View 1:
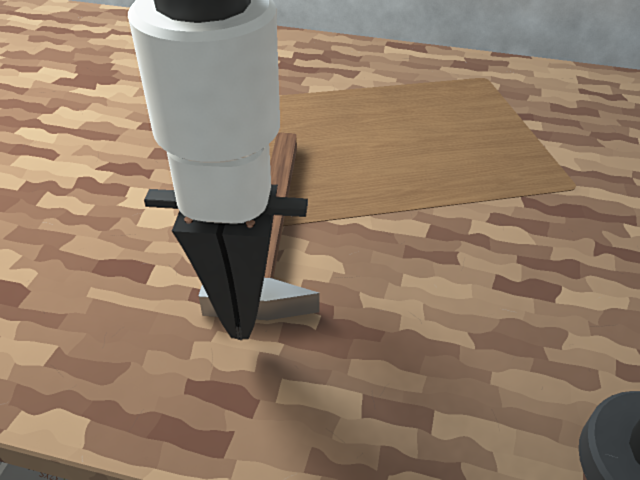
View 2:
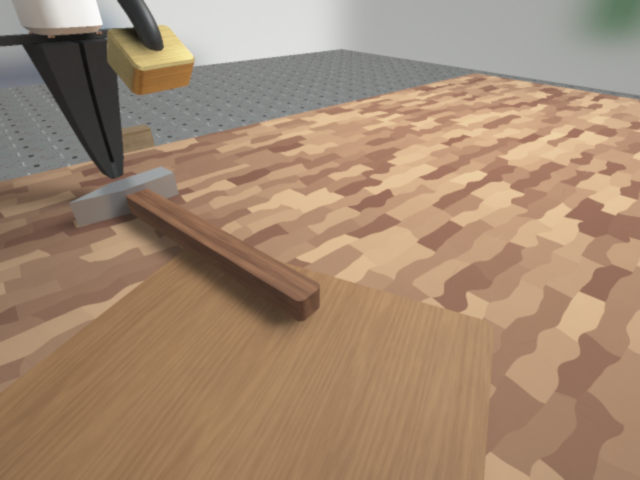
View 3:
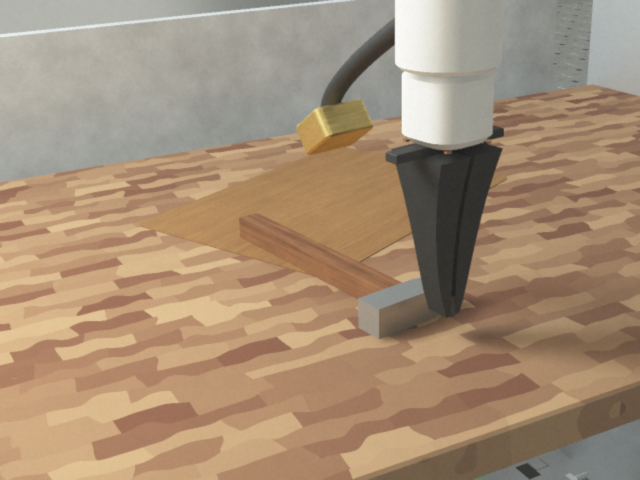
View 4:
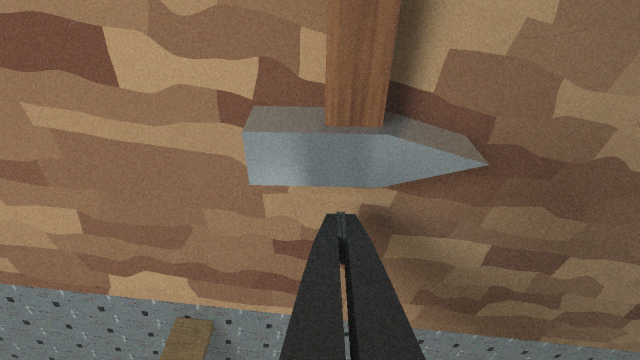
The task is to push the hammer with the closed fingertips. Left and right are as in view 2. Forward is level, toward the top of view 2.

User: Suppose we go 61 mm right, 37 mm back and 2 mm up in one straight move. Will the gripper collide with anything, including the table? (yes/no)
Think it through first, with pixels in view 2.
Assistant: Path of the gripper's tip: [113, 175] to [162, 191]
Height above the table: 18 mm to 20 mm
After 18 mm, a finger hits the hammer at [120, 180].
Answer: yes
